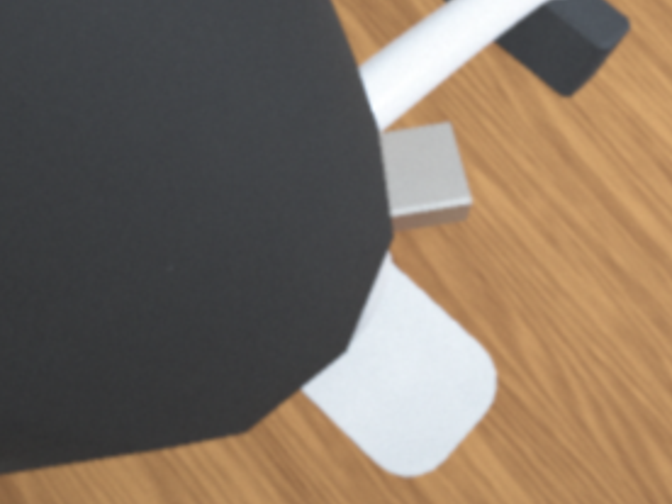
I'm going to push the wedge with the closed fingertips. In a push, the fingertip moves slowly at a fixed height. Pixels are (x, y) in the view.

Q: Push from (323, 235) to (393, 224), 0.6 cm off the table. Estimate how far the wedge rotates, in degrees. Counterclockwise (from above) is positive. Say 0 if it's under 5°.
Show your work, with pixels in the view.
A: In the view, it goes mostly right.
The center of mass is at (409, 186). Projected to the push's height, it's at (410, 191).
The push's line passes below the center of mass.
Pushing right, below the center of mass, turns it counterclockwise.
Answer: 34
